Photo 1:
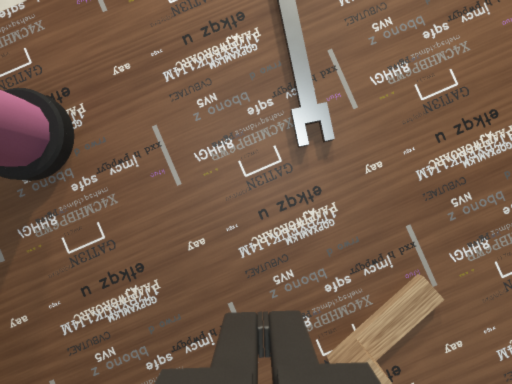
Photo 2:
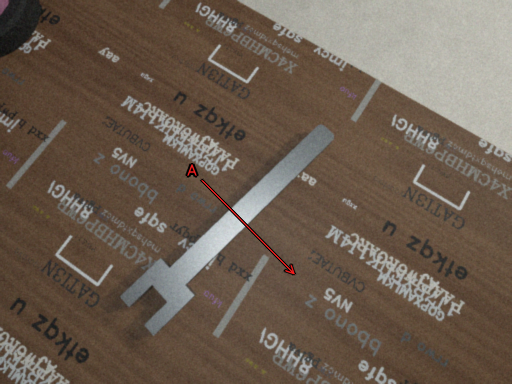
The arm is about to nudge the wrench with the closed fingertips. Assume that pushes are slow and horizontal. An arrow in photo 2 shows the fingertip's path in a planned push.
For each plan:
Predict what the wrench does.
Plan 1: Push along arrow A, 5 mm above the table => It slides, and turns clockwise by about 35° (seen from above).
